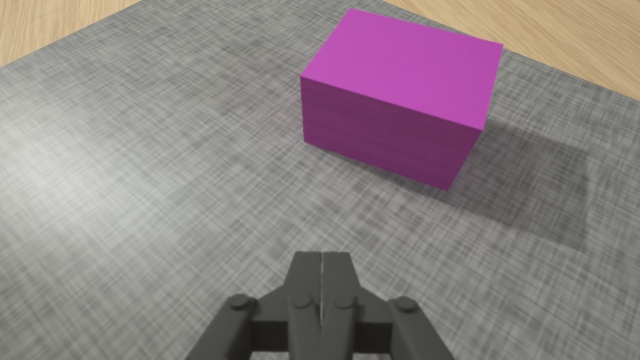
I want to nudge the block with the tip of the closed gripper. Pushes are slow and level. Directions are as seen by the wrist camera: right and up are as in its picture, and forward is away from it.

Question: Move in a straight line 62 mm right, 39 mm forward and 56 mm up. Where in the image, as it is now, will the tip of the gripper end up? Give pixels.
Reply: (461, 114)

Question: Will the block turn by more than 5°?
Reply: Yes.

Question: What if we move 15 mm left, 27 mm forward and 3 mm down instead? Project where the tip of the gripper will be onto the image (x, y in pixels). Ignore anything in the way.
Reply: (285, 256)

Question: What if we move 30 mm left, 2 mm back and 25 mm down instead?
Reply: (228, 341)

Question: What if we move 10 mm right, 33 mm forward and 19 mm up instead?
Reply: (344, 201)

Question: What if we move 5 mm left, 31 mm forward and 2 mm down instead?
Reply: (308, 251)

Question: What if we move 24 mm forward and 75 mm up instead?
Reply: (321, 61)

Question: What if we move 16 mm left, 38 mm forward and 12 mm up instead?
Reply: (283, 215)
